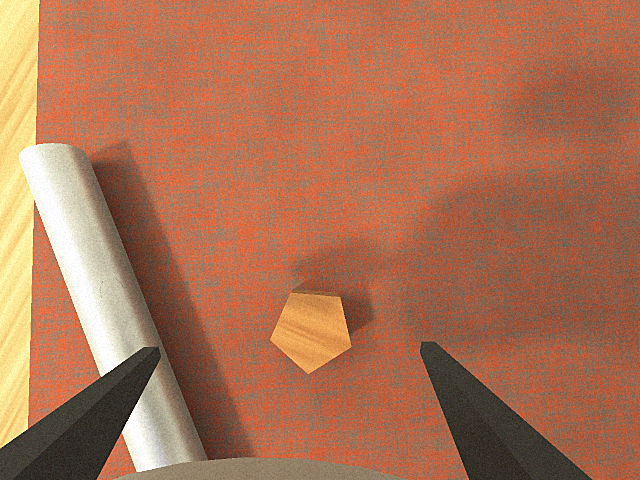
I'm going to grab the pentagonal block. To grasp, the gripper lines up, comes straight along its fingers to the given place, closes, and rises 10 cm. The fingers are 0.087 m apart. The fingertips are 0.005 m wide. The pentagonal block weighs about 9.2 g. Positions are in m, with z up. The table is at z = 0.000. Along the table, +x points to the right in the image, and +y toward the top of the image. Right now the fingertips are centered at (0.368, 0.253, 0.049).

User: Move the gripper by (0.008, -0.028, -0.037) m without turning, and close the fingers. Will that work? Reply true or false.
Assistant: false
